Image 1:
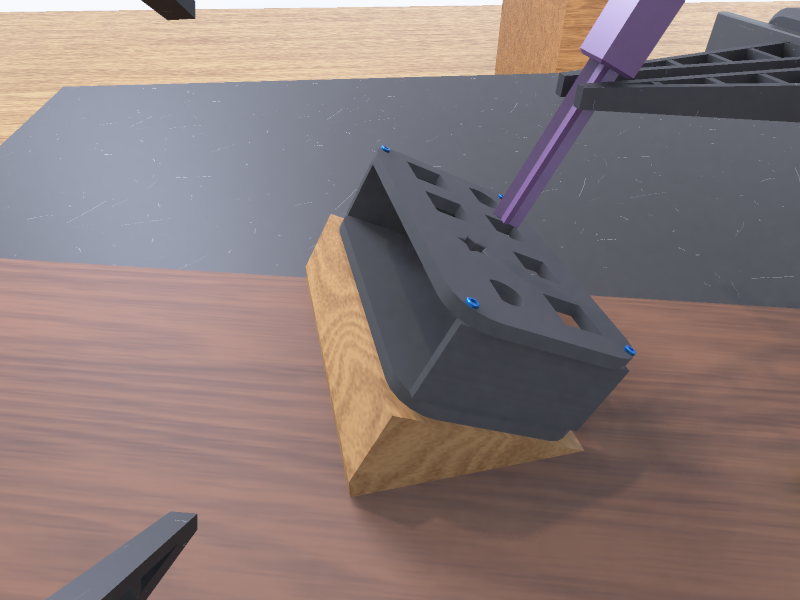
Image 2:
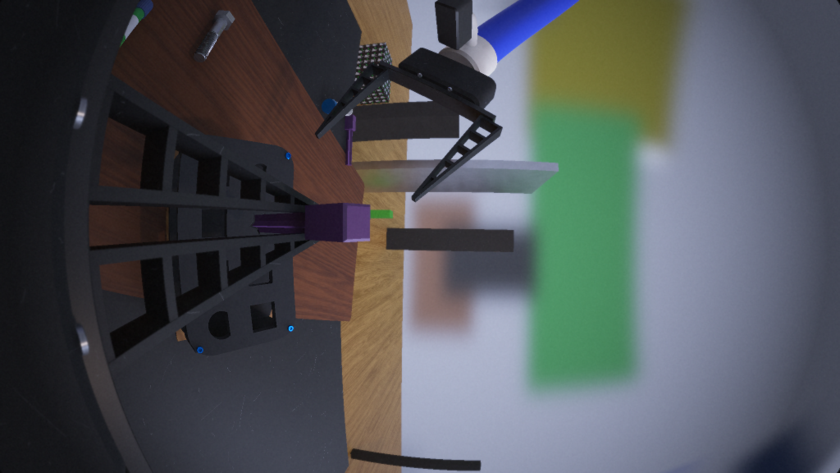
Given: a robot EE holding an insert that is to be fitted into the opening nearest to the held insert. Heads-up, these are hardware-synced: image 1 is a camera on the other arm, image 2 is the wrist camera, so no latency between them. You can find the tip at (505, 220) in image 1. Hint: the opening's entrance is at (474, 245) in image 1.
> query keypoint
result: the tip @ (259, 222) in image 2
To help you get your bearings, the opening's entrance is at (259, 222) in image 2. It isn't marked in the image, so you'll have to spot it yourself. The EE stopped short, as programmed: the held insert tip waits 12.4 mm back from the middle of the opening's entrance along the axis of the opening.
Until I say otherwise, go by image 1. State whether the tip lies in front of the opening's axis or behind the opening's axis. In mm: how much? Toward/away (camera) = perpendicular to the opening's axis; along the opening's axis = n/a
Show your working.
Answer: Image 1: tip at (505, 220), opening at (474, 245)
Image 2: tip at (259, 222), opening at (259, 222)
Let g be the gap along the axis, d the offset away from image 1's camera, and s the offset to the right in image 1
s ≈ 4.6 mm
In image 1 it looks 12.8 mm out along the axis: 0.95 g + 0.31 d = 12.8
In image 2 it looks 0.0 mm across the axis (down is positive): 0.82 d - 0.57 s = 0.0
Solving: g = 12.4 mm, d = 3.2 mm
Answer: 3.2 mm behind
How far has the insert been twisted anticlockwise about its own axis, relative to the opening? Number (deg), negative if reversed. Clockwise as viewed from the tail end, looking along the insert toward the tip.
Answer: 0
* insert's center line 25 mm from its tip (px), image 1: (547, 155)
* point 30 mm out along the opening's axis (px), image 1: (521, 169)
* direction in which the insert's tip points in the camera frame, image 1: [-0.45, 0.77, 0.45]
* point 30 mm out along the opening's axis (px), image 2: (283, 222)
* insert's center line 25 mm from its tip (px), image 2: (280, 222)
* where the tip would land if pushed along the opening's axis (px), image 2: (250, 222)
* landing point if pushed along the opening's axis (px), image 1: (486, 249)
